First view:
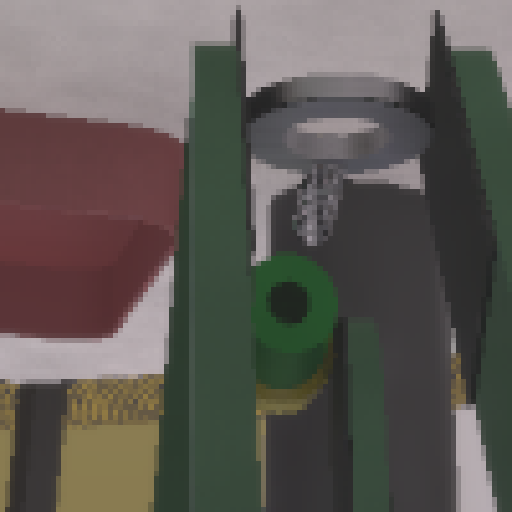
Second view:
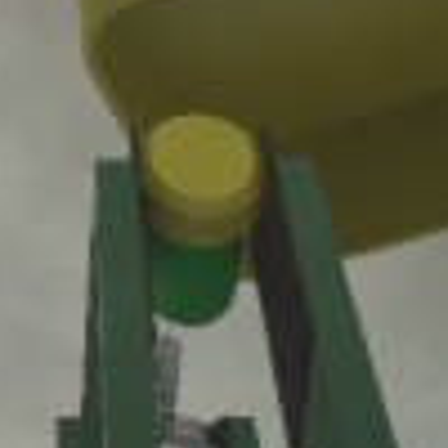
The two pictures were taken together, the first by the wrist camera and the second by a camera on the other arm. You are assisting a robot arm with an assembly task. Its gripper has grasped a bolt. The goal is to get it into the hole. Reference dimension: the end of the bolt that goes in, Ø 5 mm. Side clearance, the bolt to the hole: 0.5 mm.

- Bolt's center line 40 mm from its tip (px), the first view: (341, 102)
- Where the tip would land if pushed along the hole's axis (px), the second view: (174, 265)
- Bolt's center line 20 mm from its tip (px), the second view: (159, 415)
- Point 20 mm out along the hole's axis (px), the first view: (299, 254)
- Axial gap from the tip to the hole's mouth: 21.5 mm
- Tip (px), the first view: (312, 227)
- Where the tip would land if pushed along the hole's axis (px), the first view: (299, 279)
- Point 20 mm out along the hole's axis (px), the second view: (179, 360)
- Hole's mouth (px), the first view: (289, 302)
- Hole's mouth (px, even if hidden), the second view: (187, 283)

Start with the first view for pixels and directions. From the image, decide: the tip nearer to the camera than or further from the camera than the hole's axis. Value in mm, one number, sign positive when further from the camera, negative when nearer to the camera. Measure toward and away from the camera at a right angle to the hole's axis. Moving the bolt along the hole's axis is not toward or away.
3.5

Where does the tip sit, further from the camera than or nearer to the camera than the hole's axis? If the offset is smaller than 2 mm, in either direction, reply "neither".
Further
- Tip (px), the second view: (166, 347)

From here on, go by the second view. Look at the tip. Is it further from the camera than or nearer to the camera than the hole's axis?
Further

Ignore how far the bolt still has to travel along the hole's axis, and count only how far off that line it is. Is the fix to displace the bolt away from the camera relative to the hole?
No

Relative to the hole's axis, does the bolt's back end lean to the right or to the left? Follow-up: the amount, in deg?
0°
